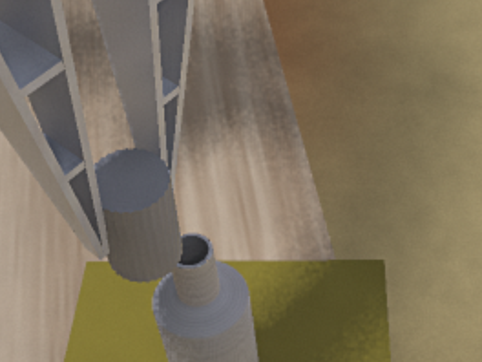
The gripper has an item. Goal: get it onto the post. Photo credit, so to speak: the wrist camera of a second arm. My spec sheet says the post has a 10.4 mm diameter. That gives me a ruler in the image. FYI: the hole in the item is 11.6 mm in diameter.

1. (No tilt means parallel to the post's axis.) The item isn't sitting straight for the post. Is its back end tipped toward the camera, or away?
Toward
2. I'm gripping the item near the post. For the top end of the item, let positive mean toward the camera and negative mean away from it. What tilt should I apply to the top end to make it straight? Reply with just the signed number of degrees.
-3.7
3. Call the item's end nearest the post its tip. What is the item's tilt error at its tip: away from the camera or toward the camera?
The tip is off by 3.7° away from the camera.
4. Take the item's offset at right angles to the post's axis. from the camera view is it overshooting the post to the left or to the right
to the left
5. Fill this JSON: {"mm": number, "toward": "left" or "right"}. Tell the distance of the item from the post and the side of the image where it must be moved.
{"mm": 10, "toward": "right"}
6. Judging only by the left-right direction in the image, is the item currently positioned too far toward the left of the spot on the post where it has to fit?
Yes
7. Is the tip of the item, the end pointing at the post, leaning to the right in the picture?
No
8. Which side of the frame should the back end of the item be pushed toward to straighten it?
Left
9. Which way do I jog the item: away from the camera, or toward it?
away
